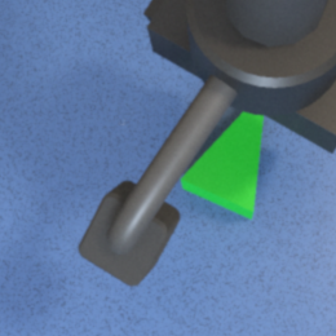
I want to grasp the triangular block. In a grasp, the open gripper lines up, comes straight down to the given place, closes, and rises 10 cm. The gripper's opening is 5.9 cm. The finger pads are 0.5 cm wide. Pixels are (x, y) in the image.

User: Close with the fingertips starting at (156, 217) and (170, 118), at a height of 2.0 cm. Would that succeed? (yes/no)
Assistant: no
